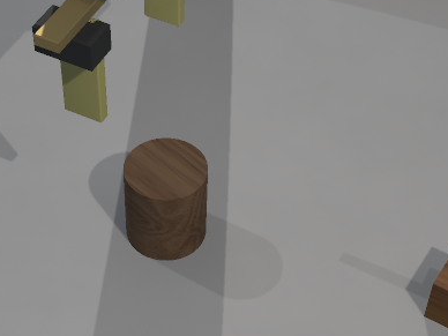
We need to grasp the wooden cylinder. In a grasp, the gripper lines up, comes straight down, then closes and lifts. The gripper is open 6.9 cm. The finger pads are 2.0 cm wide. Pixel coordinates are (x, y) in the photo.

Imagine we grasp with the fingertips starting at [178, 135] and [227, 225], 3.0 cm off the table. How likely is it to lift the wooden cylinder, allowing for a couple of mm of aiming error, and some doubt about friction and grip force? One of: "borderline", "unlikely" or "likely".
borderline
